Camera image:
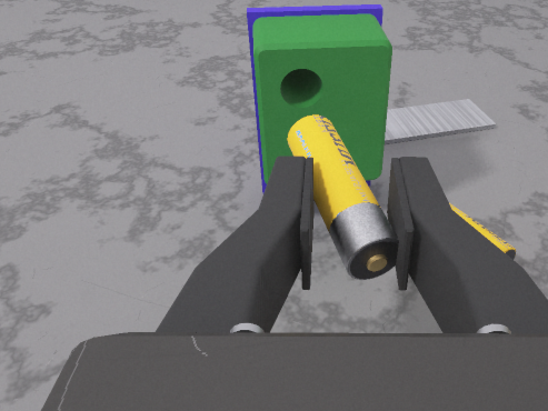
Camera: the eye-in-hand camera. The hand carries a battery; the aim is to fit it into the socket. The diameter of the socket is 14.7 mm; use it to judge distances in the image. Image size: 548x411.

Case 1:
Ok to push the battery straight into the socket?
Not yet. Tilt the battery's back end 11° to the left and 8° toward the viewer, pivoting on its tip. Then push it straight in.
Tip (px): (310, 134)
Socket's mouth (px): (301, 88)
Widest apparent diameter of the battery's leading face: 48 px
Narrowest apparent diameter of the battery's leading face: 37 px
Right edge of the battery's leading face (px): (332, 127)
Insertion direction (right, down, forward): [-0.13, -0.60, 0.79]
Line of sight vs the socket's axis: 26°
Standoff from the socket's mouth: 30.8 mm
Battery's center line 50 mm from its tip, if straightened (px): (332, 252)
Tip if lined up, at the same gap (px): (310, 135)
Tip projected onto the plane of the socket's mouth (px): (301, 88)
